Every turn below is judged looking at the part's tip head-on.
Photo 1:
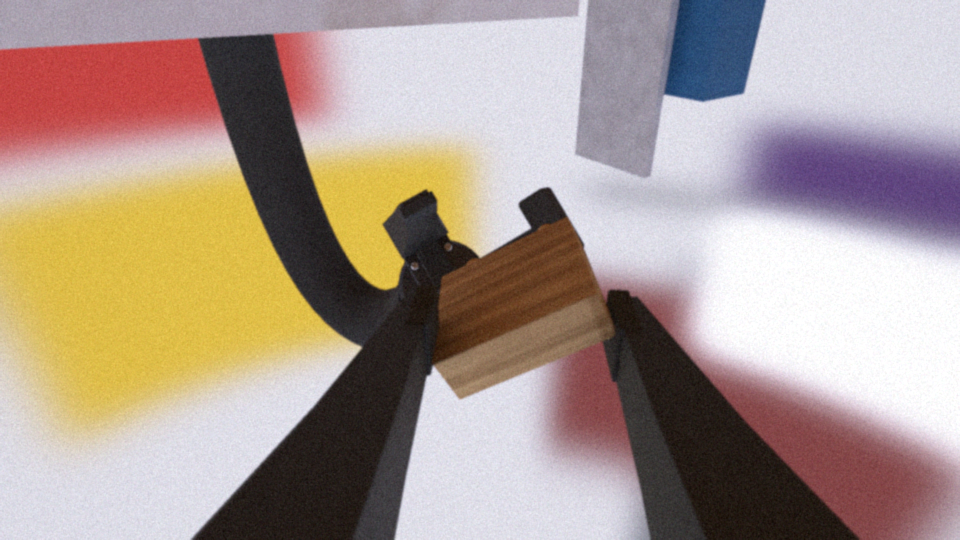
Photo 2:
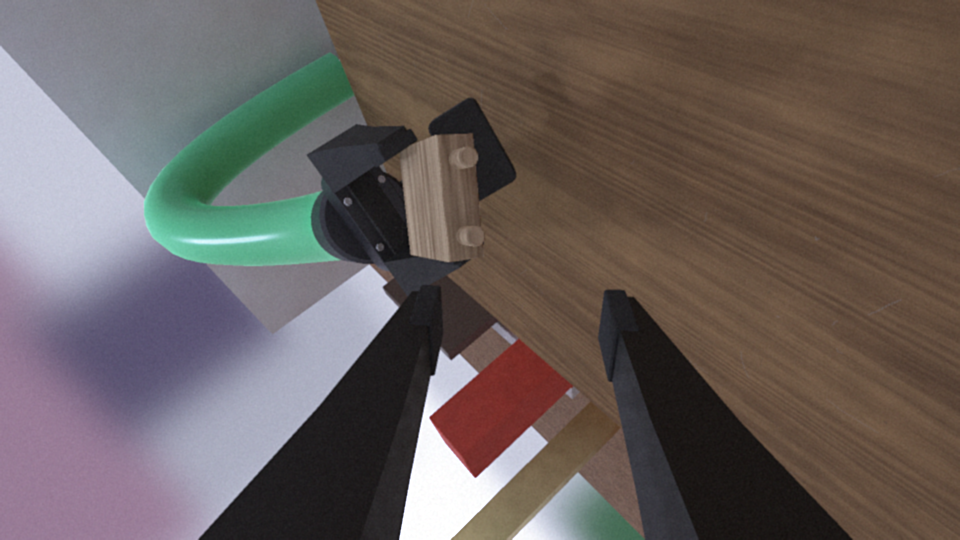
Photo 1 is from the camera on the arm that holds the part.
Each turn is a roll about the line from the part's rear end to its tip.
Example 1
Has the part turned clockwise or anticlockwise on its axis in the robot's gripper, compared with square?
clockwise
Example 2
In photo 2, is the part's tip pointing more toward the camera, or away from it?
toward
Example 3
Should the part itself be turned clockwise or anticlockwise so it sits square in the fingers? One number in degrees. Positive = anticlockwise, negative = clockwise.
28
